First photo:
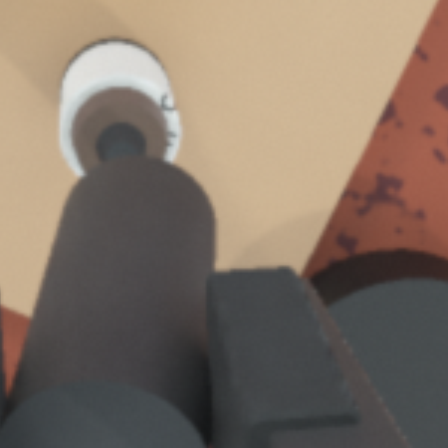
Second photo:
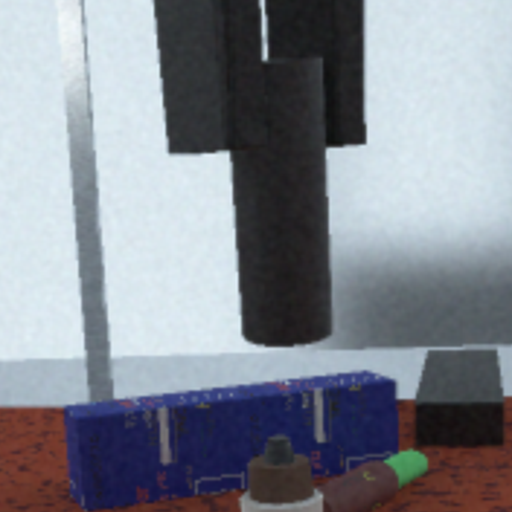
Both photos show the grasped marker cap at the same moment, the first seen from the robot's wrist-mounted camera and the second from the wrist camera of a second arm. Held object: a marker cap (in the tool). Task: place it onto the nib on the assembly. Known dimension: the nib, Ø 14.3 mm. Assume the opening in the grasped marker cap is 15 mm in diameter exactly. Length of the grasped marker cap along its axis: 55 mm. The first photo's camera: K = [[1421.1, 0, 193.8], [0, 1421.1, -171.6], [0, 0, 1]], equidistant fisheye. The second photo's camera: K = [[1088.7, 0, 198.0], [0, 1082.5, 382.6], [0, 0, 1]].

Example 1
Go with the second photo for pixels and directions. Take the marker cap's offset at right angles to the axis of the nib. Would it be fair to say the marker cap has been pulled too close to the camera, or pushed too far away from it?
pulled

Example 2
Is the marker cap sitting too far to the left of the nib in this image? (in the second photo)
No

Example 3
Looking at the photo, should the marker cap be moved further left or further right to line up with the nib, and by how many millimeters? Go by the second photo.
Further left, 3.0 mm

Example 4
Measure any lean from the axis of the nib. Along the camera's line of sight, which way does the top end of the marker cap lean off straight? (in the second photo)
Toward the camera

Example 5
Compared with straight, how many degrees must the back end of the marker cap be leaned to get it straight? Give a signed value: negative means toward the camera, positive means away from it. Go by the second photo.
+8.0°
